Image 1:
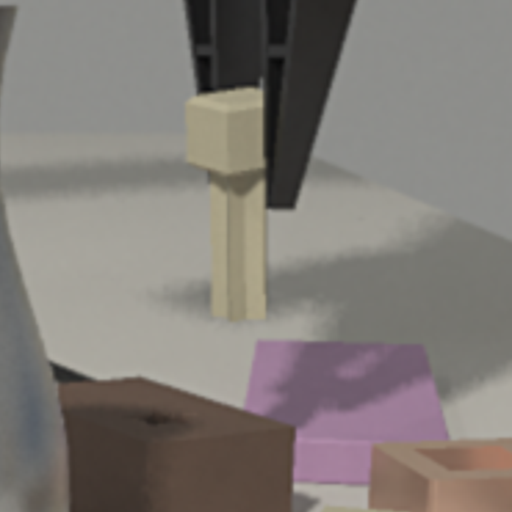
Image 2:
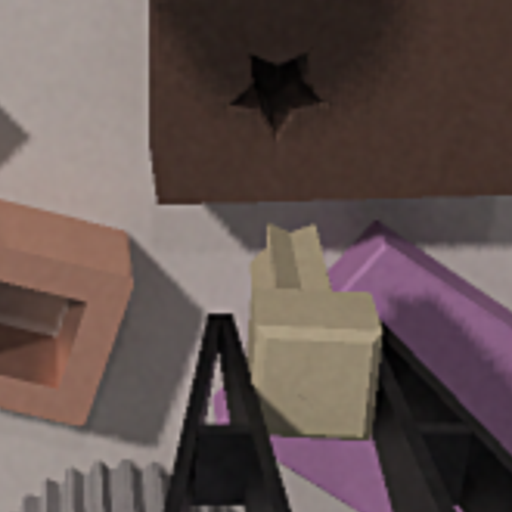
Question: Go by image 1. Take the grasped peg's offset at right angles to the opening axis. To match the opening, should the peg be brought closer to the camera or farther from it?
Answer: Closer

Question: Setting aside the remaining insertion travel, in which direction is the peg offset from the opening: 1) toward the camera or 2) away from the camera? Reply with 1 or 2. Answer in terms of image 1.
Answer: 2

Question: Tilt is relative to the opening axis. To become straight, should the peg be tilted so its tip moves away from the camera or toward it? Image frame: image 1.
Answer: It should be tilted so its tip moves toward the camera.

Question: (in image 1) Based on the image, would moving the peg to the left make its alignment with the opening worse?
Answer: No

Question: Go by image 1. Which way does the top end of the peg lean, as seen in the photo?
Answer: Left
